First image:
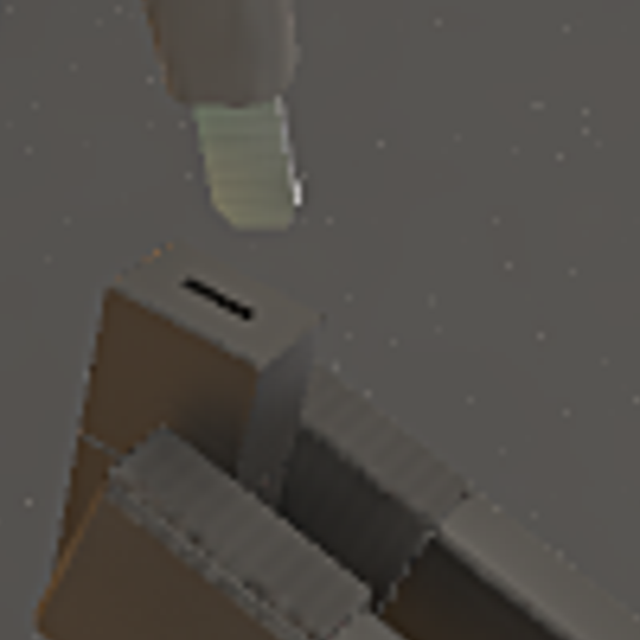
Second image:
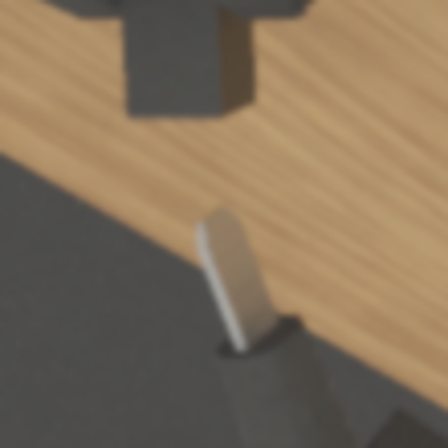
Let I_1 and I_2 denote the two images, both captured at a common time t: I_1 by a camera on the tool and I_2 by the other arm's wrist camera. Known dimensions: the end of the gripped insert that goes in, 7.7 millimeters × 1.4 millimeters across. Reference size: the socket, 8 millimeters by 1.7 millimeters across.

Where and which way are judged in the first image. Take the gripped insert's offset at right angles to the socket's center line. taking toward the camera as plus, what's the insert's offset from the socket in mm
+4 mm
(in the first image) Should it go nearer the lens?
No
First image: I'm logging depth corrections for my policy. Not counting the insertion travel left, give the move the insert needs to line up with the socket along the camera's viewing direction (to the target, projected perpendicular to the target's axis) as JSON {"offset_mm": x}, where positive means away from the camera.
{"offset_mm": 4}
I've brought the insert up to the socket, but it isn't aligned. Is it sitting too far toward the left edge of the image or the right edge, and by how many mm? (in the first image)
The right edge, 2 mm
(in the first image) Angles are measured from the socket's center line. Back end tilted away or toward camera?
toward
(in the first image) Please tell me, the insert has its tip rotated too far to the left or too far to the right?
Too far to the right.
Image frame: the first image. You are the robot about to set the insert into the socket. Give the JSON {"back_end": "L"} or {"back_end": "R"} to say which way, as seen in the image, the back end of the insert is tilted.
{"back_end": "L"}
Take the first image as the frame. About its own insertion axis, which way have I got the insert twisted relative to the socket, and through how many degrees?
Counterclockwise, through 22 degrees.
